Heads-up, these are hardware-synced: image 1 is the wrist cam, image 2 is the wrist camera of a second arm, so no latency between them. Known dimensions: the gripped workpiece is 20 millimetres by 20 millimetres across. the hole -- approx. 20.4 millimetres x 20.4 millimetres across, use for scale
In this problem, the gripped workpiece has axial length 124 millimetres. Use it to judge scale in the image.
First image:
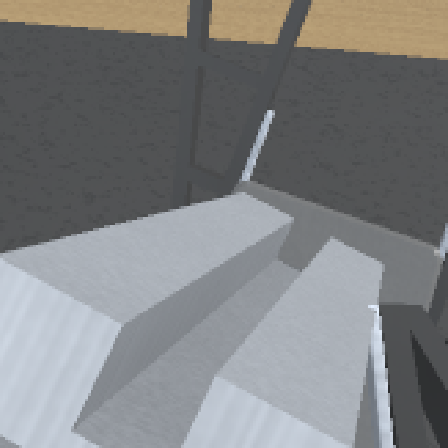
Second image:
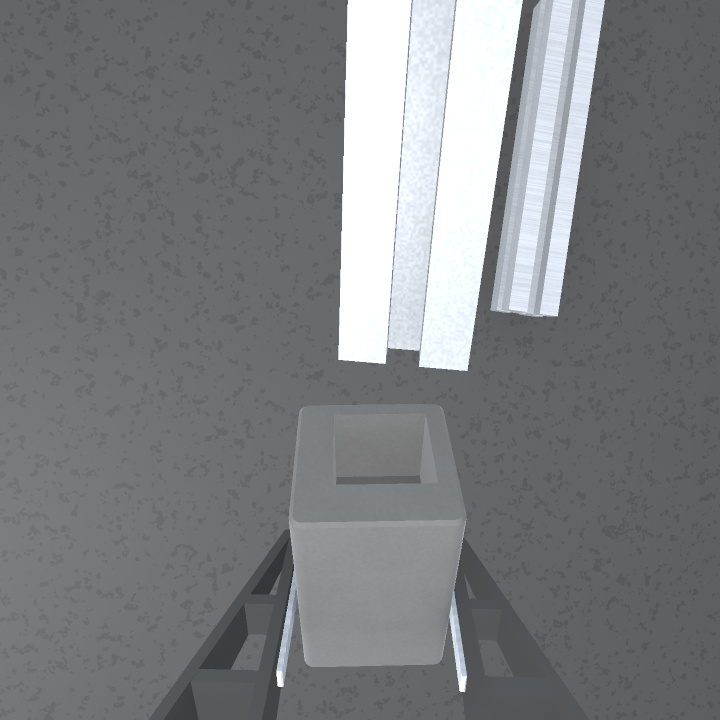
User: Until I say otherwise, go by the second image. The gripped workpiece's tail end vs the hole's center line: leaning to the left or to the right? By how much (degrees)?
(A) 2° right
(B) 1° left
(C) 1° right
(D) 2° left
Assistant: A
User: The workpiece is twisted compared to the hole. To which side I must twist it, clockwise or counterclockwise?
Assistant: Counterclockwise
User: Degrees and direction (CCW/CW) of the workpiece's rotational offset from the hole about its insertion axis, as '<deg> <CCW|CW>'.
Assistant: 8 CW
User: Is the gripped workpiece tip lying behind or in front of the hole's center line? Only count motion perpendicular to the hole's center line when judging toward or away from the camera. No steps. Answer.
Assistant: In front
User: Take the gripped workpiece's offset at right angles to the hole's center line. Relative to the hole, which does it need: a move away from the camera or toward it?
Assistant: away
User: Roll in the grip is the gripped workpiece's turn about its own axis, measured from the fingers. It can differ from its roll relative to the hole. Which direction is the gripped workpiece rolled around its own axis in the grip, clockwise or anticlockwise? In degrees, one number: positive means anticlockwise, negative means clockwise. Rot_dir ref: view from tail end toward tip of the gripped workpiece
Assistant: -25
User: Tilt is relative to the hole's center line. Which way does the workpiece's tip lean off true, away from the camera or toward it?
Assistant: Toward
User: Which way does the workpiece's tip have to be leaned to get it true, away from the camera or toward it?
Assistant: Away
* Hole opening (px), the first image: (287, 340)
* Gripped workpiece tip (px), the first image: (278, 300)
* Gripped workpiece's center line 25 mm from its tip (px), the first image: (261, 321)
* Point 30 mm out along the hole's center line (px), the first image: (289, 340)
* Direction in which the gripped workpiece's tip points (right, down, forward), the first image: [0.11, 0.21, 0.97]
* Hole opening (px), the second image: (382, 446)
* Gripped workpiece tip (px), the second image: (404, 338)
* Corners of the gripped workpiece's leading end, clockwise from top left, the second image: (353, 311), (460, 319), (467, 370), (338, 359)
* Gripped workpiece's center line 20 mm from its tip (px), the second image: (414, 220)
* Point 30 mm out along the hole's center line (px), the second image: (386, 323)
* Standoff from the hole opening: 30 mm
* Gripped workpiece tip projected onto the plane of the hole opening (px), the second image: (397, 460)
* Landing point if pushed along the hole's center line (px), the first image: (277, 305)
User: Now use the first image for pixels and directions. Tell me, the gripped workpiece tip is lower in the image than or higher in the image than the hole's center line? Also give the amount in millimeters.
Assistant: 5 mm higher
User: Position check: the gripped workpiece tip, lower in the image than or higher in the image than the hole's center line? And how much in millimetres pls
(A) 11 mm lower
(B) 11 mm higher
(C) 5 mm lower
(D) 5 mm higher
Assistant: D
